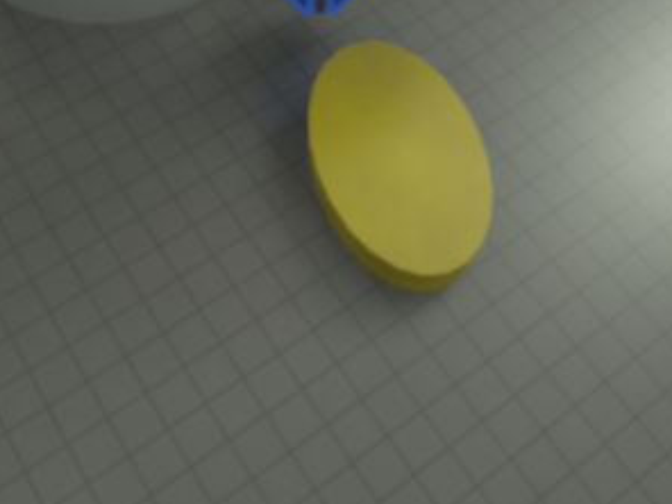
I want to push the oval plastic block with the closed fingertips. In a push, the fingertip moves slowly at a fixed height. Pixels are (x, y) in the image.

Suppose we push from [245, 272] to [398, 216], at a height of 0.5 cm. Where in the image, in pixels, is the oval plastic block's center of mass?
[395, 160]

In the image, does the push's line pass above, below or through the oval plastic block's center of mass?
Below it

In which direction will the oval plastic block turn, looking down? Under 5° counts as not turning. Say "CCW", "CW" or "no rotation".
CCW
